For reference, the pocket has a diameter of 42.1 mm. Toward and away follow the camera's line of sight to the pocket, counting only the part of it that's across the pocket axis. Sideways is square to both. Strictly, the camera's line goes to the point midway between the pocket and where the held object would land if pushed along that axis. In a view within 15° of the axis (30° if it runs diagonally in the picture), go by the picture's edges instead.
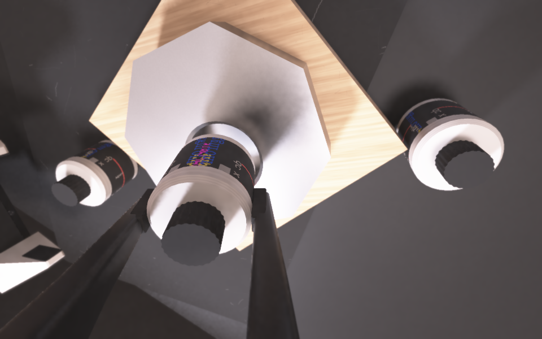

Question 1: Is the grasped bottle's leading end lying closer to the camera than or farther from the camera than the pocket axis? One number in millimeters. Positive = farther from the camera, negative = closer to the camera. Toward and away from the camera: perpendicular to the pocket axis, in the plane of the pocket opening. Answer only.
-1.3
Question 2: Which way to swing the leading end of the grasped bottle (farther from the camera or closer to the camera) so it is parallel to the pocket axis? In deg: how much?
8° closer
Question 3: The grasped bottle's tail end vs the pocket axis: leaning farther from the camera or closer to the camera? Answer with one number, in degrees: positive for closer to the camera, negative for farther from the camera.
8
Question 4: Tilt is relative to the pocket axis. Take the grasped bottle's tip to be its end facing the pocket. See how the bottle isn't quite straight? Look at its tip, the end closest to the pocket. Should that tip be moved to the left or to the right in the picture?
Right
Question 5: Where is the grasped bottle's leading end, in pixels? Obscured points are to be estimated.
[216, 168]
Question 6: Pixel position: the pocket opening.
[222, 160]
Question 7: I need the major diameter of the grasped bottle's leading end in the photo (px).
70
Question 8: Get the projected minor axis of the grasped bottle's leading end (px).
59
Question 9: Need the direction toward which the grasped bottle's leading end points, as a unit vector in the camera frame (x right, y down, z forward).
[-0.02, -0.49, 0.87]
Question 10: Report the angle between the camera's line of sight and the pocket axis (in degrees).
35
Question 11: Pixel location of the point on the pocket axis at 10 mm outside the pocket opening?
[216, 169]
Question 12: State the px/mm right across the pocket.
1.8
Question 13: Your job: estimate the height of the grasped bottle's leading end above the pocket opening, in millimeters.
10.6
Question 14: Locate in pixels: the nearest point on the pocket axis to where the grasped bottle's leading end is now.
[215, 170]
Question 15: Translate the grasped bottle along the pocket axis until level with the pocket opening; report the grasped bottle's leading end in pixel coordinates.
[224, 159]
